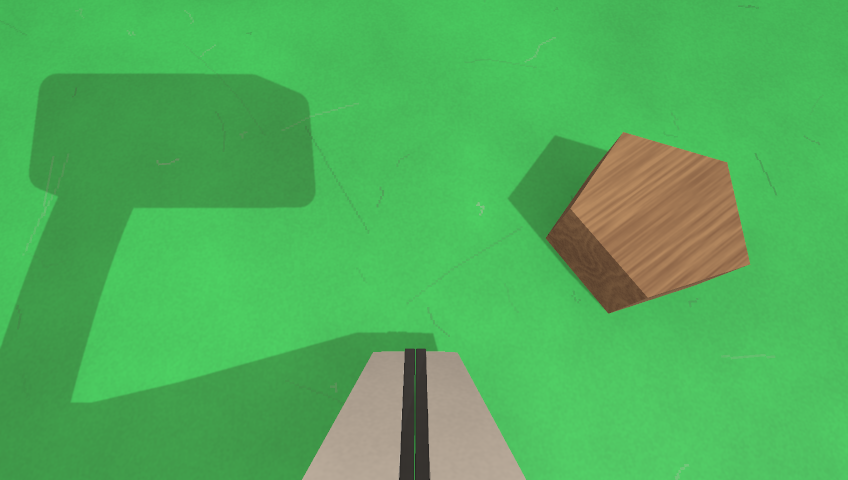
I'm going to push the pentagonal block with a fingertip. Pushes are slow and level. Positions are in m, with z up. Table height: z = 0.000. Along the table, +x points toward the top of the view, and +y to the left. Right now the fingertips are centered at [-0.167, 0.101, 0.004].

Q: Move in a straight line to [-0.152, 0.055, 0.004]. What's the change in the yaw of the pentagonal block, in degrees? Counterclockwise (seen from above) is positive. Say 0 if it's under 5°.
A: 31
